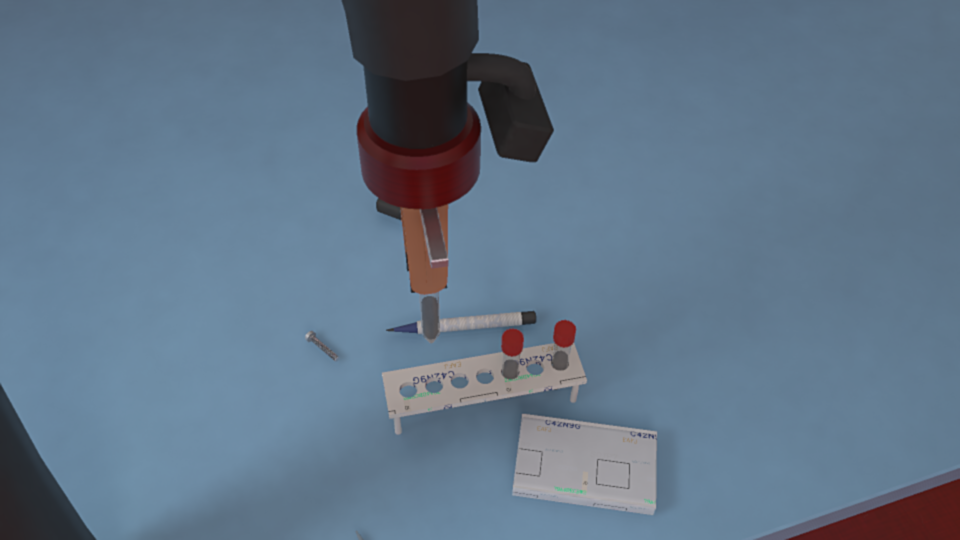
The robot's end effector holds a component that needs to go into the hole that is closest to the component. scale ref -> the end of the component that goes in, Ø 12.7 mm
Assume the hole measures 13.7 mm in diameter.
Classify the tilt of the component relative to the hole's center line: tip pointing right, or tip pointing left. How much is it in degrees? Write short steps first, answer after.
Tip at (431, 341)
30 mm back along its center line: (430, 315)
If it were straight, that would be at (430, 315)
The difference has a component of 0.0 px right
At about 1.5 px/mm, that's 0.0 / 1.5 = 0.0 mm
Its top leans asin(0.0 / 30) = 0° that way
=> 0°
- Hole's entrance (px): (434, 385)
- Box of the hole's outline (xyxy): [424, 377, 443, 393]
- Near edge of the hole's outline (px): (434, 393)
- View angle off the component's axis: 35°
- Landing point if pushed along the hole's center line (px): (433, 383)
